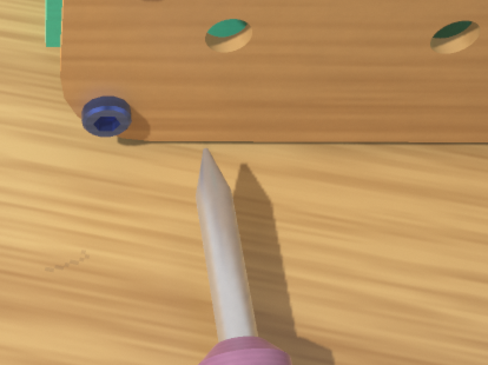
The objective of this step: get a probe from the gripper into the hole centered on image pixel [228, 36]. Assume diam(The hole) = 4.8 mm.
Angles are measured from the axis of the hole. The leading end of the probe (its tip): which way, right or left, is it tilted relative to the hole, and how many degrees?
Left, 2°
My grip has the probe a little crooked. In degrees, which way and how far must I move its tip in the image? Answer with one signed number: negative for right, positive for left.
-2°
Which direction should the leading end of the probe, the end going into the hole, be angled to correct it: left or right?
right
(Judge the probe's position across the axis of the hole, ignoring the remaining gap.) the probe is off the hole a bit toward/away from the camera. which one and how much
away, 10.8 mm
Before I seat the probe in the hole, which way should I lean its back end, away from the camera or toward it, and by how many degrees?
Toward the camera, by 3 degrees.
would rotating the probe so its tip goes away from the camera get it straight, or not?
yes
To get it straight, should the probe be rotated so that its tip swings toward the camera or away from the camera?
Away from the camera
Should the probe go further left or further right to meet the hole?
right
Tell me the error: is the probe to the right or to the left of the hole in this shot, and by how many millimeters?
To the left, 4.0 millimeters
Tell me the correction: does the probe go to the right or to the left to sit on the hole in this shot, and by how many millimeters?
To the right, 4.0 millimeters
